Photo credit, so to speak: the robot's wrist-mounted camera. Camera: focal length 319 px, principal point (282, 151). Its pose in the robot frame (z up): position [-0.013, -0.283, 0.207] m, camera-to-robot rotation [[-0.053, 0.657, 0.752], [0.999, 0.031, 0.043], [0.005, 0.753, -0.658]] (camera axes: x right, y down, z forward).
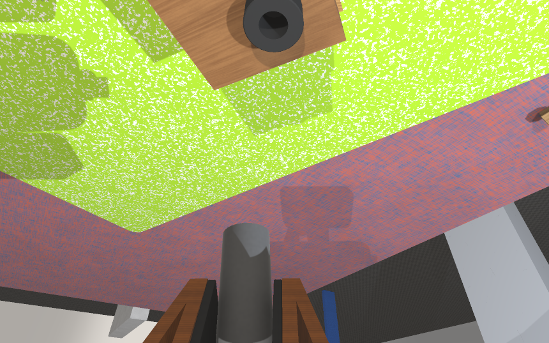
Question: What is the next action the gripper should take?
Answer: Swing the gripped insert's tail end 3° left, pivoting on its tip. Shift the gripped insert 4 mm right and 2 mm towards the camera. Then push it straight in.
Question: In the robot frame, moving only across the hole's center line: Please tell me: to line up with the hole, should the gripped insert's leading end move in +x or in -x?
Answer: -x
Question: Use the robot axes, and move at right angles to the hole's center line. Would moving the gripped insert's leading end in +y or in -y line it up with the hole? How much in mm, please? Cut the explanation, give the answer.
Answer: +y, 4 mm
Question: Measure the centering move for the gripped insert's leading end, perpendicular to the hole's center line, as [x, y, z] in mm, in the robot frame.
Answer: [-2.1, 4.3, 0.0]
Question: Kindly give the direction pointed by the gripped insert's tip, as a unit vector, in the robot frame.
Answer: [0.03, -0.06, -1.00]
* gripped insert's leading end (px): (246, 234)
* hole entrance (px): (273, 25)
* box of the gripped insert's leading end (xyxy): [222, 222, 269, 245]
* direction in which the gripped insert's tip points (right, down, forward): [-0.07, -0.73, 0.68]
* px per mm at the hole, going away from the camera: 2.6
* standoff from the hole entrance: 81 mm
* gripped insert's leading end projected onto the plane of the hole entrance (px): (261, 30)
